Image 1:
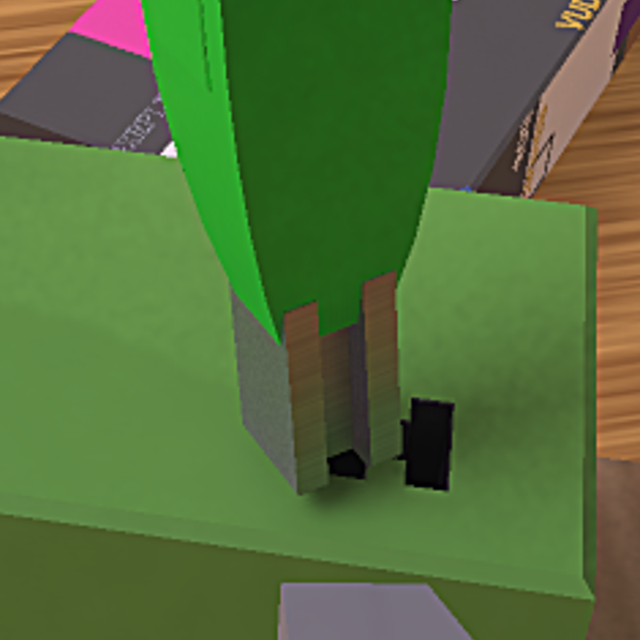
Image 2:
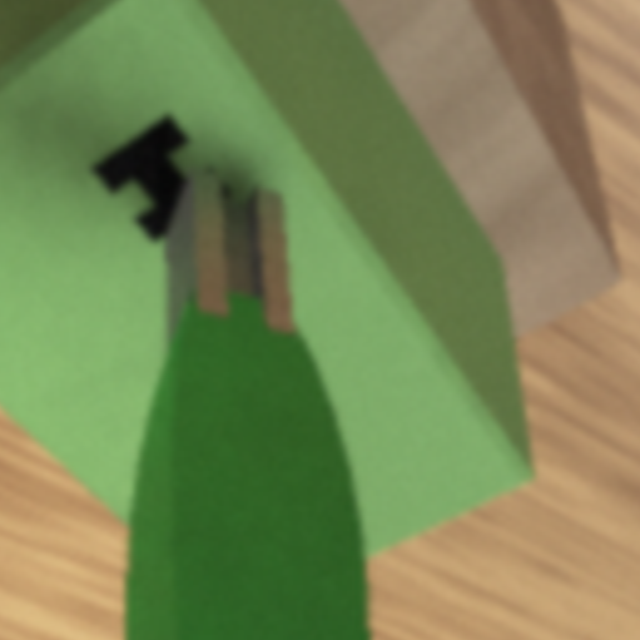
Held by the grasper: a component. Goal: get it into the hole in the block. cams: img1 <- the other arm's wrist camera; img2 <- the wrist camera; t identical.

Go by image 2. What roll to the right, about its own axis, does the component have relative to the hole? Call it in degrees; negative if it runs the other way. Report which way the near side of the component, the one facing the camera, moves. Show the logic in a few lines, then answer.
Across its tip, its midline runs from (178, 202) to (266, 228)
Matched to the hole, that would run from (194, 183) to (249, 246)
So it's rolled about 34° to the left
Answer: -34
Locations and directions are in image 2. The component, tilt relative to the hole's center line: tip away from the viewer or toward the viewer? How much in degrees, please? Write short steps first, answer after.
Tip at (222, 215)
30 mm back along its center line: (242, 590)
If it were straight, that would be at (208, 543)
The difference has a component of 48.1 px away from the viewer
At about 13.04 px/mm, that's 48.1 / 13.04 = 3.7 mm
Its back end leans asin(3.7 / 30) = 7° that way, so its tip points toward the viewer
Answer: toward, 7°
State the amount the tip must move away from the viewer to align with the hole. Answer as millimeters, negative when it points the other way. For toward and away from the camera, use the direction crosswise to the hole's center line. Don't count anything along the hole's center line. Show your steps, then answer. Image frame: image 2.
Image 2: tip at (222, 215), hole at (161, 180)
Image 1: tip at (321, 442), hole at (389, 437)
Let g be the gap along the axis, d the offset away from image 2's camera, and s the offset to the right in image 2
s ≈ 4.1 mm
In image 2 it looks 1.5 mm out along the axis: 0.52 g + 0.85 d - 0.03 s = 1.5
In image 1 it looks -3.4 mm across the axis (right is positive): -0.78 d - 0.63 s = -3.4
Solving: g = 1.4 mm, d = 1.0 mm
Answer: -1.0
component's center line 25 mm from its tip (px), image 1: (295, 48)
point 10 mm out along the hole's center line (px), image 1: (411, 301)
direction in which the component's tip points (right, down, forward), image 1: [0.15, 0.77, 0.63]
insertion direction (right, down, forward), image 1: [0.02, 0.74, 0.68]
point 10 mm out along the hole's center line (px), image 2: (152, 273)
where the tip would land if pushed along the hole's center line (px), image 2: (223, 203)
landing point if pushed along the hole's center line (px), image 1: (318, 461)
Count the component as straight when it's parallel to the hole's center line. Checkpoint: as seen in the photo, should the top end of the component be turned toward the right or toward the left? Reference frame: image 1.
right
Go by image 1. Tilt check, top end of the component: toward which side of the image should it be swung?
Right
